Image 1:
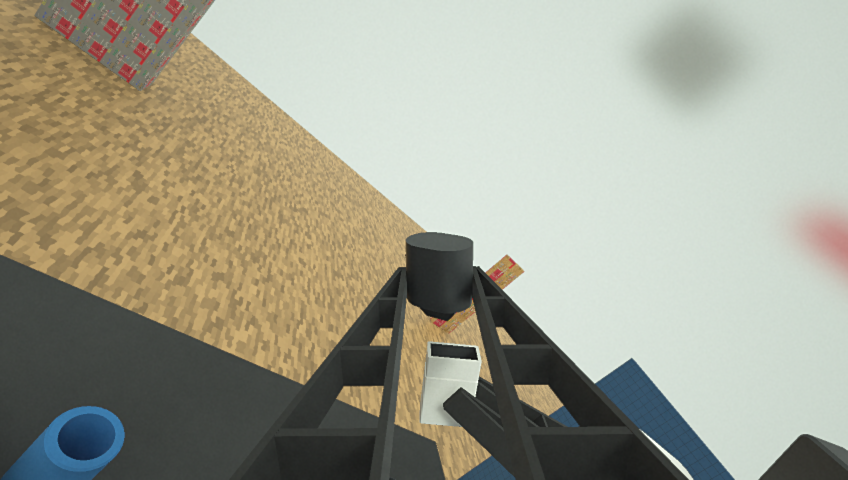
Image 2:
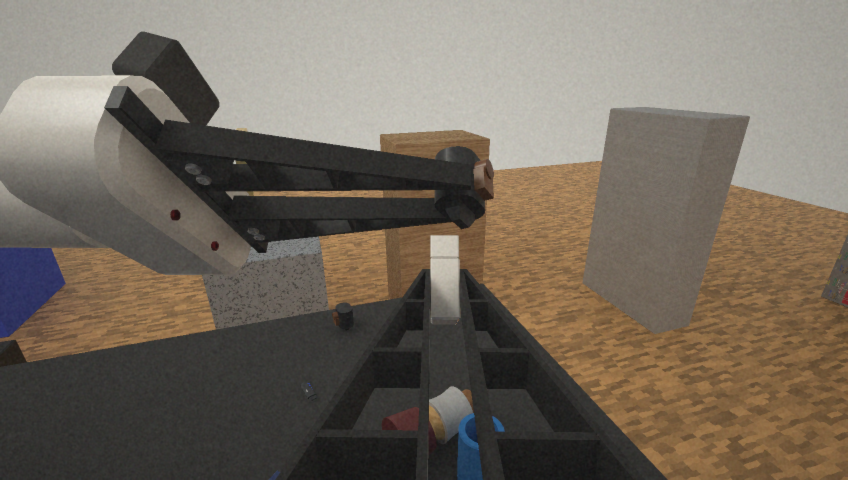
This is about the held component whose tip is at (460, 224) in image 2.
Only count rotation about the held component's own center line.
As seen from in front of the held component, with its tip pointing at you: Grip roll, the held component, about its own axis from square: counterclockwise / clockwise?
counterclockwise
